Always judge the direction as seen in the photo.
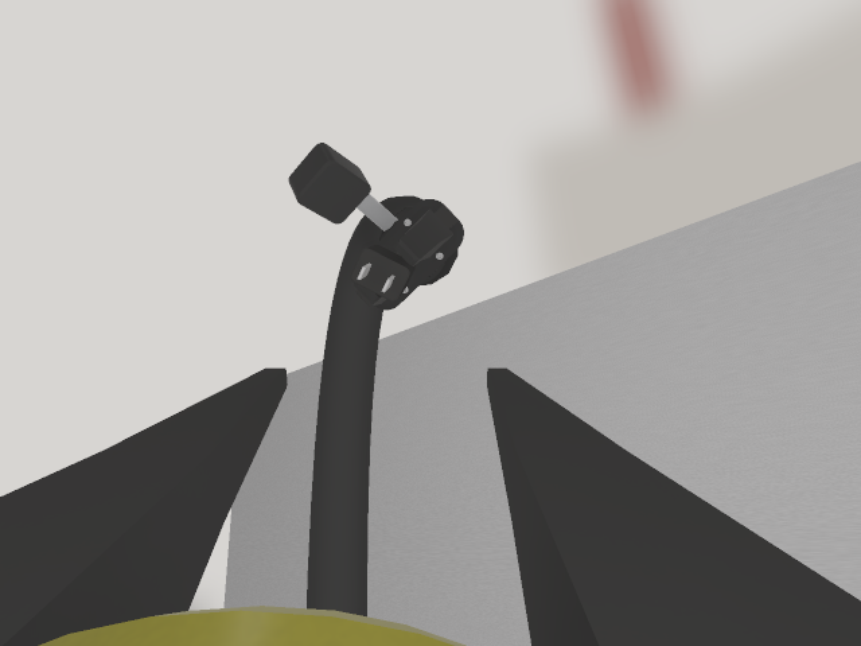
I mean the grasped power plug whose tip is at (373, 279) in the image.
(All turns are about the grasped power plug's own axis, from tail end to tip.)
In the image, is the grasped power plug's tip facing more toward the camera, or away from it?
toward

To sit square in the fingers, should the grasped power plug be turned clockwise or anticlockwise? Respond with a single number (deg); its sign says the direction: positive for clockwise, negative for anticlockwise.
20

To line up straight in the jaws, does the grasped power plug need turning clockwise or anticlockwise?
clockwise
